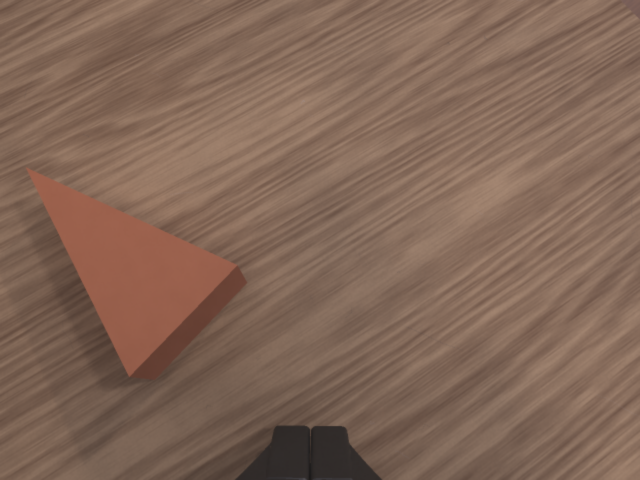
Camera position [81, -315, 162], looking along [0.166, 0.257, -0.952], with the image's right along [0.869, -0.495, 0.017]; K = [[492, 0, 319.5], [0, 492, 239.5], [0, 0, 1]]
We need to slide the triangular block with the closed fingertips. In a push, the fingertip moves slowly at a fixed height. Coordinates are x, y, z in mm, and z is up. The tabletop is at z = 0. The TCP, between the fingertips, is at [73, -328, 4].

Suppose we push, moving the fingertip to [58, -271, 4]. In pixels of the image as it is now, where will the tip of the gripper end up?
[181, 311]

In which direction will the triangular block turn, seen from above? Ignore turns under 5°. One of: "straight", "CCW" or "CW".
straight
